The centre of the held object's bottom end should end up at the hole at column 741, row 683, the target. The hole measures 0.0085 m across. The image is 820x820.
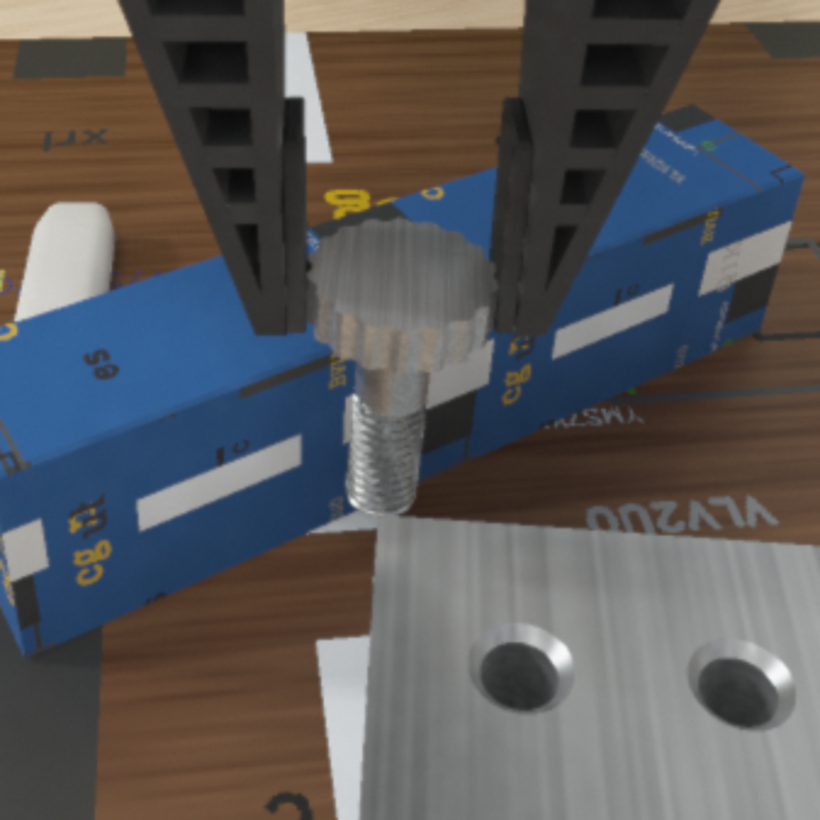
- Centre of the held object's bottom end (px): [380, 492]
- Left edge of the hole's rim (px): [700, 673]
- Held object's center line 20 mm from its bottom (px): [394, 355]
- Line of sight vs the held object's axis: 45 deg
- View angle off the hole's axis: 39 deg
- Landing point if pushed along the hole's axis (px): [377, 547]

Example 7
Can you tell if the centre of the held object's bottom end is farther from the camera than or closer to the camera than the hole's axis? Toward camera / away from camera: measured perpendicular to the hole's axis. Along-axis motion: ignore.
Farther

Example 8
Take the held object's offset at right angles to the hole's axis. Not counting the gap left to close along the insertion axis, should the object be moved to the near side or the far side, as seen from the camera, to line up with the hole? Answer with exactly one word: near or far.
near

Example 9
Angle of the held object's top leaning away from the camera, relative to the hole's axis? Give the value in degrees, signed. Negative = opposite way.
2

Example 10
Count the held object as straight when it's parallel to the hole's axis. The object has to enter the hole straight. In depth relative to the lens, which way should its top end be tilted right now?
Toward the lens
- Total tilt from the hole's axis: 2 deg
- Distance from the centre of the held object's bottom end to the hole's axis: 42.3 mm
